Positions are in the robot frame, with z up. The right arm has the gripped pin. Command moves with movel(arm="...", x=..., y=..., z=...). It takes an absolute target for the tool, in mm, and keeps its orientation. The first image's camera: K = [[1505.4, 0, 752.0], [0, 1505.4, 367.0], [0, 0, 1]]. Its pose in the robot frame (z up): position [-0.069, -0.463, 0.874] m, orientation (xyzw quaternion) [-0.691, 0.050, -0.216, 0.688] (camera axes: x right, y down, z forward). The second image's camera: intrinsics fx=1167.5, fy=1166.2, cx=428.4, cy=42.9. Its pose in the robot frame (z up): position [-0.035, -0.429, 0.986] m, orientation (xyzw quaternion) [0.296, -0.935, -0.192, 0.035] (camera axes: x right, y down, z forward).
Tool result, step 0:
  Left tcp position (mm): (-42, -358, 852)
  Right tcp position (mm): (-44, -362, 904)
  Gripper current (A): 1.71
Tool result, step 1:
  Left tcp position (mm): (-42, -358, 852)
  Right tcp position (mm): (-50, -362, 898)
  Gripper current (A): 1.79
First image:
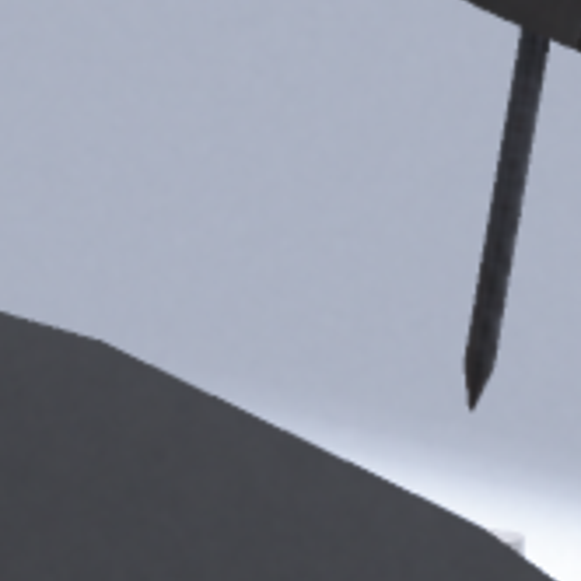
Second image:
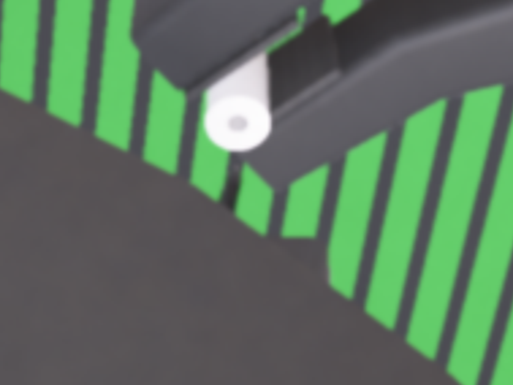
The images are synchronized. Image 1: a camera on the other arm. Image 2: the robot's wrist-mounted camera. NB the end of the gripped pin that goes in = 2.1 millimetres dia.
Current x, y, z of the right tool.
(-50, -362, 898)
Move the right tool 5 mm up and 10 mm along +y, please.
movel(arm="right", x=-50, y=-352, z=903)
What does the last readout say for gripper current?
1.79 A
